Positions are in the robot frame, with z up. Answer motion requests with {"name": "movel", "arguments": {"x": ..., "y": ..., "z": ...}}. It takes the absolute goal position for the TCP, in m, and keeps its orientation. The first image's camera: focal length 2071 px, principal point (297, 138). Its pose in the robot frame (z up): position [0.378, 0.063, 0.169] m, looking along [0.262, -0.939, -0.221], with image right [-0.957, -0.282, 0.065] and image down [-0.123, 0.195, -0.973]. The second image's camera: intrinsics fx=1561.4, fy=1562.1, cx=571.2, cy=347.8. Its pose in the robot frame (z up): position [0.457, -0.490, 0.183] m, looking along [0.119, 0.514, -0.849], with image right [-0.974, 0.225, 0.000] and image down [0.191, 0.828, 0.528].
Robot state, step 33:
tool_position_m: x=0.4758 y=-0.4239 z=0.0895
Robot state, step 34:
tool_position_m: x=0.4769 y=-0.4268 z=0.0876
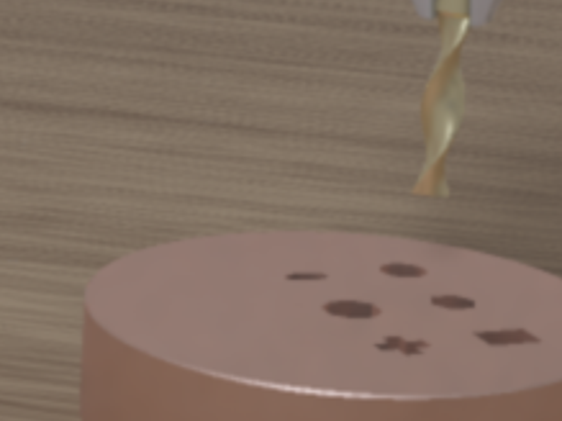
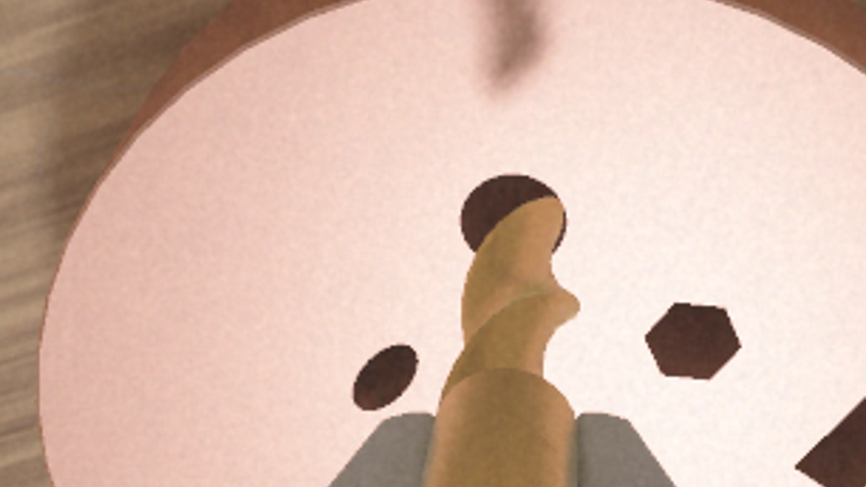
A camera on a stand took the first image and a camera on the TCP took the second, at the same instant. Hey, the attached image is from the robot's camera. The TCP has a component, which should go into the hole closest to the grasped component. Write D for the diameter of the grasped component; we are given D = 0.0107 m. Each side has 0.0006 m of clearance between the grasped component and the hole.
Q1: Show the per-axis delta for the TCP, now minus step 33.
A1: x=0.0011 y=-0.0029 z=-0.0019
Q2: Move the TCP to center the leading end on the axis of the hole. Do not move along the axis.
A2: {"name": "movel", "arguments": {"x": 0.4807, "y": -0.4202, "z": 0.0876}}
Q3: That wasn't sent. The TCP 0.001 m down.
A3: {"name": "movel", "arguments": {"x": 0.4769, "y": -0.4268, "z": 0.0866}}
